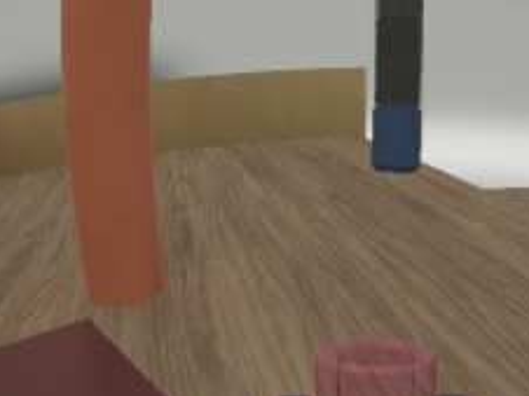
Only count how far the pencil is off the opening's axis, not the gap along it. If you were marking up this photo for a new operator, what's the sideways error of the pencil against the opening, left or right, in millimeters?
Right, 2 mm

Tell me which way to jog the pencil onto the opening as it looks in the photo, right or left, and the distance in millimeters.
Left, 2 millimeters

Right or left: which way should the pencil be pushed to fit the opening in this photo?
It should be pushed to the left.
